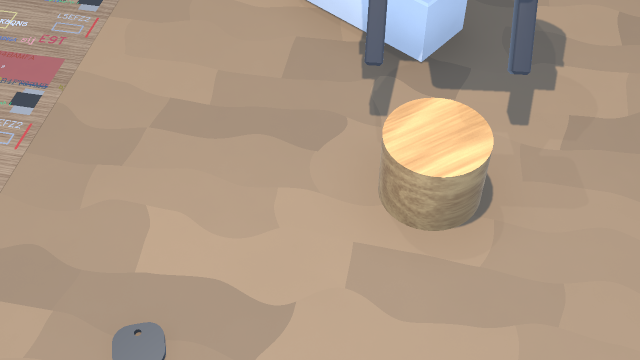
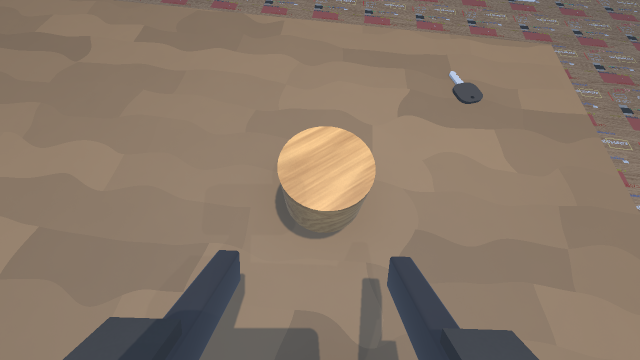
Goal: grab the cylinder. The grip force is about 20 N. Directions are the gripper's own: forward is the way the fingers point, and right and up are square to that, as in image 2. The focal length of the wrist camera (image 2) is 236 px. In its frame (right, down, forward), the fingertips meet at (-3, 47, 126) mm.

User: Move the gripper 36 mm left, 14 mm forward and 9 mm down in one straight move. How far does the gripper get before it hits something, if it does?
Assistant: All the way

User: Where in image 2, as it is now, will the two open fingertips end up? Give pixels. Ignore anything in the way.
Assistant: (188, 262) and (319, 267)

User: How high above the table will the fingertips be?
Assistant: 27 mm
